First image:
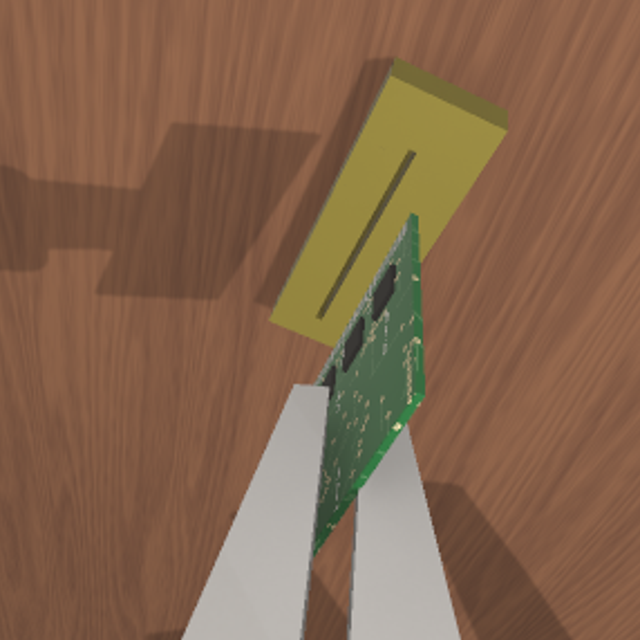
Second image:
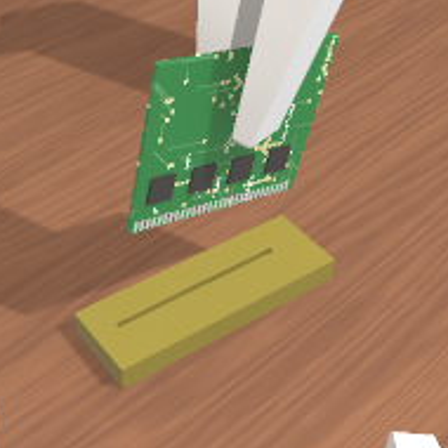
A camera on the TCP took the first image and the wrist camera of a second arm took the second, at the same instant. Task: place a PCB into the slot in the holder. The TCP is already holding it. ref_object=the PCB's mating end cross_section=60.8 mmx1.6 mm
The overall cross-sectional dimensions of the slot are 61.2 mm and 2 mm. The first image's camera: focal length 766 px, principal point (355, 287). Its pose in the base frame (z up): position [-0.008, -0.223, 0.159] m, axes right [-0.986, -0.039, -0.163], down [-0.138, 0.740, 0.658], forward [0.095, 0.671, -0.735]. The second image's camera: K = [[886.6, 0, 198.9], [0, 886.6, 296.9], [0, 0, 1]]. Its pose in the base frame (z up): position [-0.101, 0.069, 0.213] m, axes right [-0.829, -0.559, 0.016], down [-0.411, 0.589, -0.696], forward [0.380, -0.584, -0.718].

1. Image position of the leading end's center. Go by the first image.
(351, 324)
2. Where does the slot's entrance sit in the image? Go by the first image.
(360, 243)
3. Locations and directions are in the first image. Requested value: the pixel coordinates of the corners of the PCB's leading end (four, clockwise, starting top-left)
(408, 216), (415, 219), (304, 413), (297, 411)
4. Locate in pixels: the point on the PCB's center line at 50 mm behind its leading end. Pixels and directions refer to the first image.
(335, 505)
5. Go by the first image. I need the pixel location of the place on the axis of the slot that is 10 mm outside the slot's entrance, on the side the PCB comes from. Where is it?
(354, 269)
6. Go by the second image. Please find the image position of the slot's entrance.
(198, 285)
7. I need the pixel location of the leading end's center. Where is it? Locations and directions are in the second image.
(213, 209)
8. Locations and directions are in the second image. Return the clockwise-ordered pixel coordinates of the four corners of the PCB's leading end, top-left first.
(128, 230), (285, 187), (288, 189), (131, 234)
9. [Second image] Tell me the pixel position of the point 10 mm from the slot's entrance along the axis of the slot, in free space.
(198, 263)
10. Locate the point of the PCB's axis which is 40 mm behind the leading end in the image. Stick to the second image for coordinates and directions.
(242, 91)
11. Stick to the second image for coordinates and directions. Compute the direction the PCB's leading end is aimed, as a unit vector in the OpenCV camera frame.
[-0.18, 0.72, 0.66]
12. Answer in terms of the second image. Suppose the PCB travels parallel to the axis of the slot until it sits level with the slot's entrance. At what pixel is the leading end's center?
(210, 284)
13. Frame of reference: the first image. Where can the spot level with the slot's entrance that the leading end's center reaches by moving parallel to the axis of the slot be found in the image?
(372, 235)
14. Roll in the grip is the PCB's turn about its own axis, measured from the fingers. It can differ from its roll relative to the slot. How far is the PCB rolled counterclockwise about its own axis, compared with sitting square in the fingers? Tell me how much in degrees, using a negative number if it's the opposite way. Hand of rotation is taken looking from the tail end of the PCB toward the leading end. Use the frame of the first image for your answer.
-20.4
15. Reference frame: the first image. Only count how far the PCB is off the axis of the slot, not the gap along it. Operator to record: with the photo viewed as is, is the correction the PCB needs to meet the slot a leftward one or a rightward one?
Leftward
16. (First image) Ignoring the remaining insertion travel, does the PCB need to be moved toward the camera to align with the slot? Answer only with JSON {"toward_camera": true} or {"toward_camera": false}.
{"toward_camera": false}
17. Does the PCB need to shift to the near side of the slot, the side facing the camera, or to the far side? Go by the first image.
far
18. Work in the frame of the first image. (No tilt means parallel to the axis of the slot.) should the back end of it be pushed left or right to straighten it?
left
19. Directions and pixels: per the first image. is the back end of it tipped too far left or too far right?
right
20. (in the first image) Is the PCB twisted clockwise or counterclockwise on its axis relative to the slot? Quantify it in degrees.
clockwise, 0.9°
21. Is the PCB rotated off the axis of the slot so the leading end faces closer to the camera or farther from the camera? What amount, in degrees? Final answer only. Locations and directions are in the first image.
farther, 9.0°
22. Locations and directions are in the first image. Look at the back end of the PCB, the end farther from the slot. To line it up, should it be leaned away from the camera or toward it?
Away
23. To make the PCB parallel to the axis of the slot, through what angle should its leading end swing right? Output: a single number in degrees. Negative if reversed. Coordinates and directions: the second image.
9.6
